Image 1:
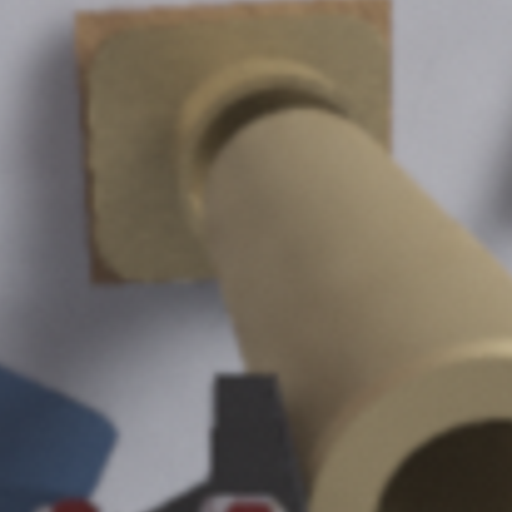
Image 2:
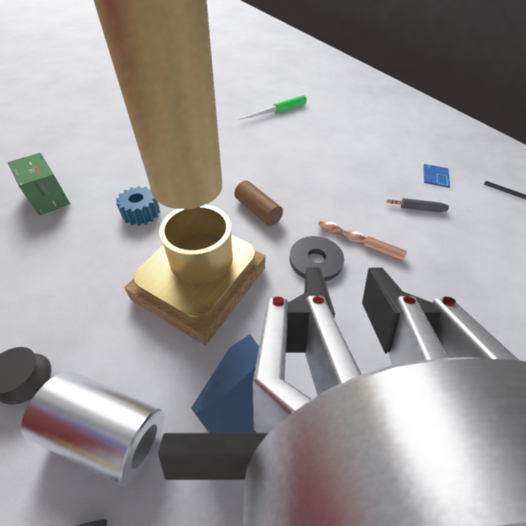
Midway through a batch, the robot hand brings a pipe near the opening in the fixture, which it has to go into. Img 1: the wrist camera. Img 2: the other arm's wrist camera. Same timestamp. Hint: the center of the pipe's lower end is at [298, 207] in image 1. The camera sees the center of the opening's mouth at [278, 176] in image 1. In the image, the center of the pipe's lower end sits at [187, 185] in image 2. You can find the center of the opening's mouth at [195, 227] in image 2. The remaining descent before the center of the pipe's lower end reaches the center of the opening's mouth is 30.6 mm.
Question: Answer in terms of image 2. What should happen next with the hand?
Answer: It's lined up and straight, so guide it straight in.
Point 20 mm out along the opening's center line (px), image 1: [291, 195]
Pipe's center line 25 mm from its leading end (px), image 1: [318, 239]
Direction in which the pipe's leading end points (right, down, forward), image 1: [0.01, -0.32, 0.95]
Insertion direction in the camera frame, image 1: [0.00, -0.31, 0.95]
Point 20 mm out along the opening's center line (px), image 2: [190, 201]
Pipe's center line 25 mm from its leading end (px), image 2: [179, 142]
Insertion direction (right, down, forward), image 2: [-0.03, 0.63, 0.77]
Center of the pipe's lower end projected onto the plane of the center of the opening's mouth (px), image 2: [195, 227]
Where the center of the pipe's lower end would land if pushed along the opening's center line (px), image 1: [278, 175]
